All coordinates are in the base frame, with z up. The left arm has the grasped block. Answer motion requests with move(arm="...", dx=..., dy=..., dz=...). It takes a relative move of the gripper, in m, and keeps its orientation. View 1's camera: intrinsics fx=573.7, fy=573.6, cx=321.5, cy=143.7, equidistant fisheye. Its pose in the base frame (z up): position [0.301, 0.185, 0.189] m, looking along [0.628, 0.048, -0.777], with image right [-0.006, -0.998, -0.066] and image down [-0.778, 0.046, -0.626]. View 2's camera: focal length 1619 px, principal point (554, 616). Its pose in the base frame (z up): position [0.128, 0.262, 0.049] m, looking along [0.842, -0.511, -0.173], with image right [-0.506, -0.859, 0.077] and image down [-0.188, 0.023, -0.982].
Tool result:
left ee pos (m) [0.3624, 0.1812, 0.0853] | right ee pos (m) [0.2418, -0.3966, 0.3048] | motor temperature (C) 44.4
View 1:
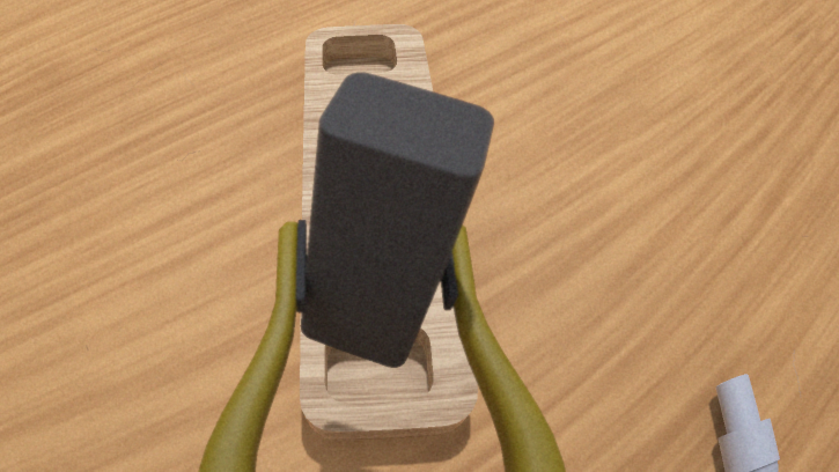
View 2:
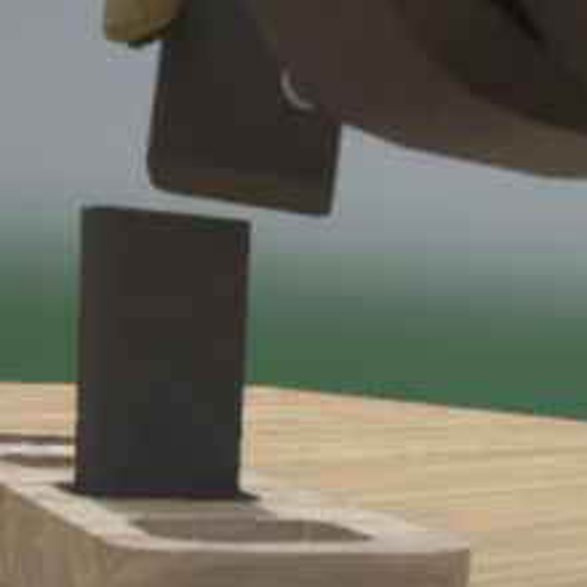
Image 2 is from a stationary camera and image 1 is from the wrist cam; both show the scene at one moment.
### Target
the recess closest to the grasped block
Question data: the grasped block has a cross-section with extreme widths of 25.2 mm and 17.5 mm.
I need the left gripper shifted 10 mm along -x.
move(arm="left", dx=-0.0100, dy=0.0000, dz=0.0000)
